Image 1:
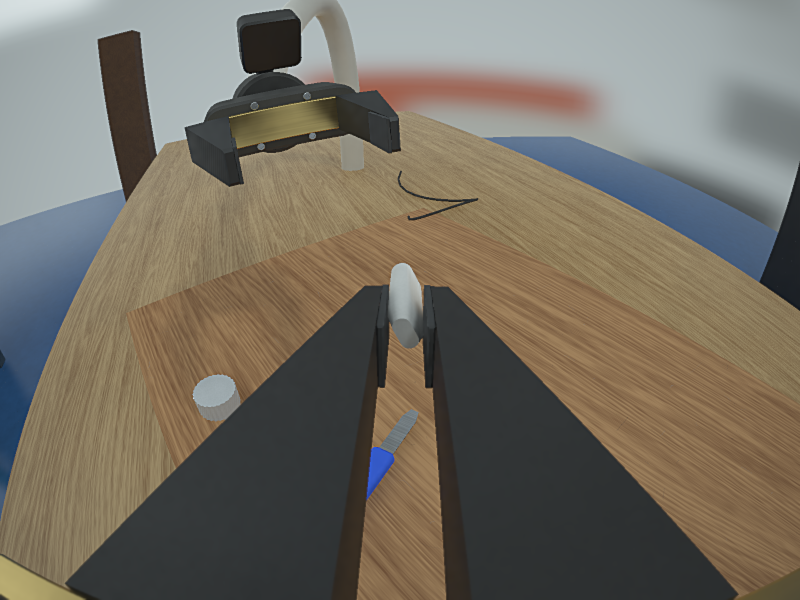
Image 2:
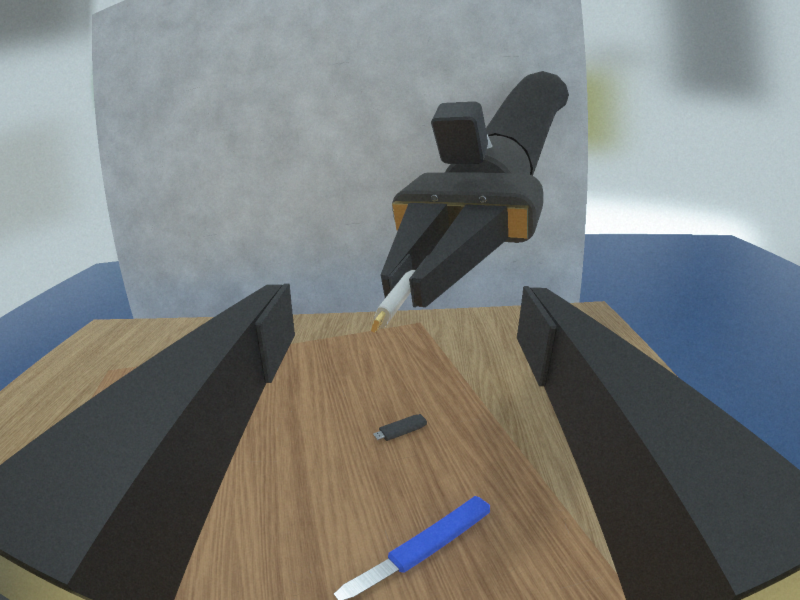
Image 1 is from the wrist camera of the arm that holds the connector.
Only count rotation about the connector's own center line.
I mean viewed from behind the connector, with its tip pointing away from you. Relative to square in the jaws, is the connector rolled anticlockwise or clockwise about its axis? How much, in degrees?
Anticlockwise, 27.4°
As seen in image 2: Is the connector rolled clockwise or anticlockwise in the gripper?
Clockwise
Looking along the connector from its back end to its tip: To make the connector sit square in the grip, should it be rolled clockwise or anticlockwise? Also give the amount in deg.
Clockwise, 27.4°
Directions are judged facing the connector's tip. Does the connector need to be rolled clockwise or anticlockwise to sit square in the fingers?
Anticlockwise
